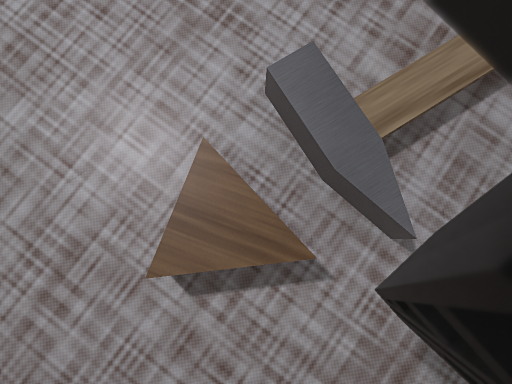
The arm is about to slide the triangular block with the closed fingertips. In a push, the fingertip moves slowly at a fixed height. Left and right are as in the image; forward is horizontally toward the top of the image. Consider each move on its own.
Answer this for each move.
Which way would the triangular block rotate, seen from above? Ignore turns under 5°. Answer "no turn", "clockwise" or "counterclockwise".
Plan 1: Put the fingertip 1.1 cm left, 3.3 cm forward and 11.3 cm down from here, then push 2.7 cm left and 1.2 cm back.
no turn
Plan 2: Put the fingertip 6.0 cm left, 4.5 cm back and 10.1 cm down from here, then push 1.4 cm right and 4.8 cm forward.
counterclockwise
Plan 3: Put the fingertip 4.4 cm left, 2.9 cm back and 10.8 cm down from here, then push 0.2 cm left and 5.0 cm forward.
counterclockwise
